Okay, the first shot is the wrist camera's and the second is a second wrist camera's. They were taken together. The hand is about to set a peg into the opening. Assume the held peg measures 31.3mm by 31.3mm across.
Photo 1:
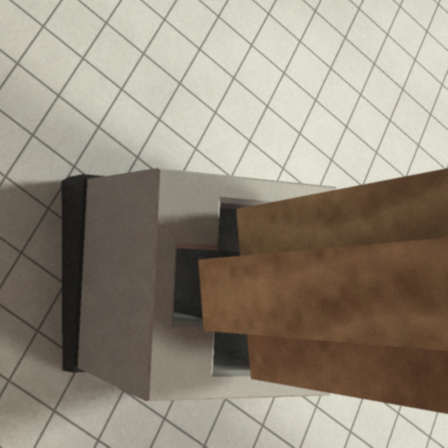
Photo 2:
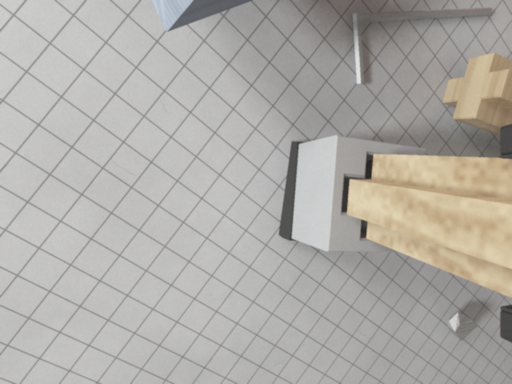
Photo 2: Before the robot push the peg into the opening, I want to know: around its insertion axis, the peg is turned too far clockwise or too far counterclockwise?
Too far counterclockwise
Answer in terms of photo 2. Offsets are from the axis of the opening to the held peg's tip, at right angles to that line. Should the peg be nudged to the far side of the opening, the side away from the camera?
Yes
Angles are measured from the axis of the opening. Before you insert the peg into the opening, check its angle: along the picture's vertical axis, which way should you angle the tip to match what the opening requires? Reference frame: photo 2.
Down
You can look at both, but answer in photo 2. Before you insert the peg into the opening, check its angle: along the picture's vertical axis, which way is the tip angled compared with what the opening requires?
Up
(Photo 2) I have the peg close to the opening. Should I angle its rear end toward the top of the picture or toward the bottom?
Top
